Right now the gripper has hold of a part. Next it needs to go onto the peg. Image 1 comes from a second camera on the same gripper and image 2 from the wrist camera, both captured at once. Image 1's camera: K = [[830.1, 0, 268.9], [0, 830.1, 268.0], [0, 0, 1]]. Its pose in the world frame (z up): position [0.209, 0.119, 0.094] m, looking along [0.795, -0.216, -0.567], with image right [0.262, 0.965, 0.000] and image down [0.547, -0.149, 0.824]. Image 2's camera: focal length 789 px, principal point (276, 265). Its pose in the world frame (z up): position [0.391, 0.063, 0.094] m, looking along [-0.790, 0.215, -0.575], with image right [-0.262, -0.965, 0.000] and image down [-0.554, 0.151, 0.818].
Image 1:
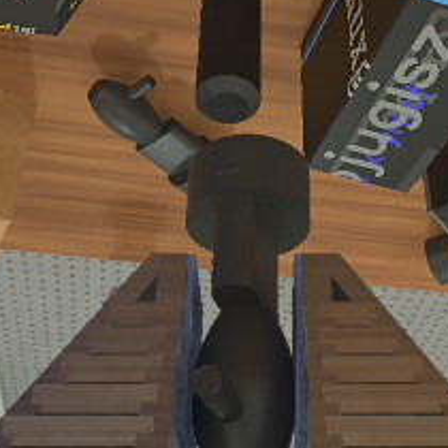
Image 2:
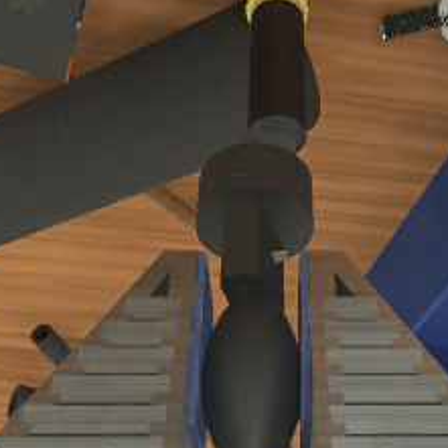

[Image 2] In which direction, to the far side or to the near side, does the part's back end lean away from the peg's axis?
near side
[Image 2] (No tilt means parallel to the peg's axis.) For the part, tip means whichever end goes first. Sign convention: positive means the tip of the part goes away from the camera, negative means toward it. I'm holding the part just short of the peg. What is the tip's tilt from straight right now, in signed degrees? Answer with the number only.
3
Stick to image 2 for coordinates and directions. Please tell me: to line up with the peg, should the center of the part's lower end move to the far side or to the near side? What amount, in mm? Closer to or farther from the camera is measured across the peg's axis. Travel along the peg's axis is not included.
2.5 mm to the far side
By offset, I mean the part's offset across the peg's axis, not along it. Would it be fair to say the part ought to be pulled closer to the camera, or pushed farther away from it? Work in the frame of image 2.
pushed
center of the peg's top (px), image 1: (227, 108)
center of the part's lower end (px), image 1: (249, 172)
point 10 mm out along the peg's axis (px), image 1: (225, 157)
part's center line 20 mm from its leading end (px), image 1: (246, 287)
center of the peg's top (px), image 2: (277, 144)
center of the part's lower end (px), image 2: (255, 182)
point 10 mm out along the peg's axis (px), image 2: (277, 189)
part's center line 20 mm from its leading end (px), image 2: (253, 283)
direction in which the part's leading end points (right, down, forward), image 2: [0.00, -0.79, 0.61]
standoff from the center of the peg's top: 10.7 mm
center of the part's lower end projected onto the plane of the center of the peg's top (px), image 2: (256, 134)
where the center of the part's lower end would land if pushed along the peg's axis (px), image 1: (250, 120)
